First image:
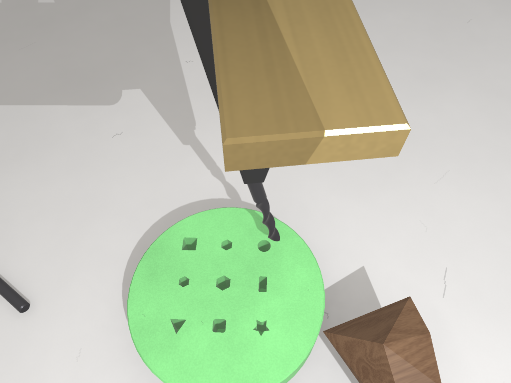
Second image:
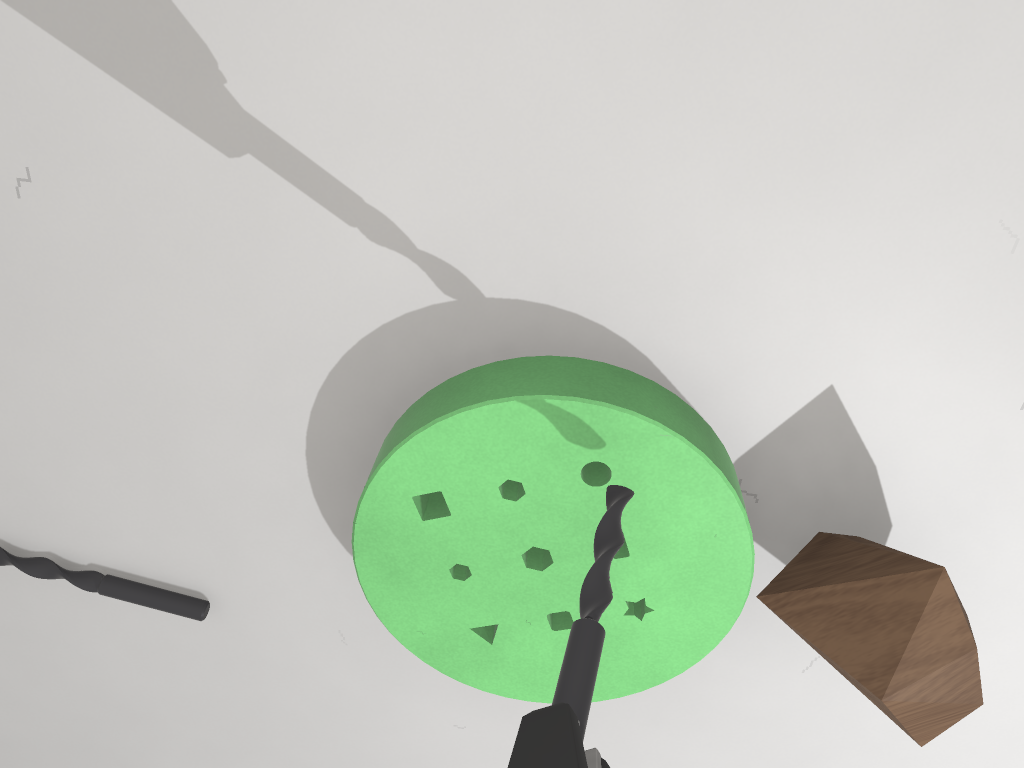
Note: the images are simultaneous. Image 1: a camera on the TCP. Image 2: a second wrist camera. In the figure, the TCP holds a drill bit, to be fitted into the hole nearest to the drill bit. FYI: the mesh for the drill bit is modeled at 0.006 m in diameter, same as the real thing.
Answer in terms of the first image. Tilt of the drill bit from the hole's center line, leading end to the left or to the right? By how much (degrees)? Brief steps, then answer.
Leading end at (274, 238)
30 mm back along its center line: (263, 208)
If it were straight, that would be at (275, 207)
The difference has a component of 11.8 px to the left
At about 2.22 px/mm, that's 11.8 / 2.22 = 5.3 mm
Its back end leans asin(5.3 / 30) = 10° that way, so its leading end points to the right
Final answer: 10 deg right
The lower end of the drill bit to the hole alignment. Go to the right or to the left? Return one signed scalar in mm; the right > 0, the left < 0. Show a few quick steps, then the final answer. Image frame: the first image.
Leading end at (274, 238), hole at (264, 245)
Gap along the axis ≈ 8.2 mm
Pushed straight in, it lands at (274, 245)
Its miss has a component of 10.3 px to the right
Scale that way ≈ 1.89 px/mm
Offset = 10.3 / 1.89 = 5.4 mm
Final answer: -5.4
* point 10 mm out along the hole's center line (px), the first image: (263, 237)
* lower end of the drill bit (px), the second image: (620, 490)
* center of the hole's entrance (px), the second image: (596, 474)
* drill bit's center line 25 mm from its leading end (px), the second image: (601, 573)
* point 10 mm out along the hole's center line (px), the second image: (596, 501)
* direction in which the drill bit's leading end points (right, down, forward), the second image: [0.26, -0.52, 0.81]
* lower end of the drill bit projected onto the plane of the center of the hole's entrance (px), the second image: (619, 468)
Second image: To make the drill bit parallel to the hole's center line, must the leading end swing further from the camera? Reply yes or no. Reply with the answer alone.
yes
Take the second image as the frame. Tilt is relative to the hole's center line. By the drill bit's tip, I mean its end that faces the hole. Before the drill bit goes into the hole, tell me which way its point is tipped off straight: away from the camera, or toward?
Toward
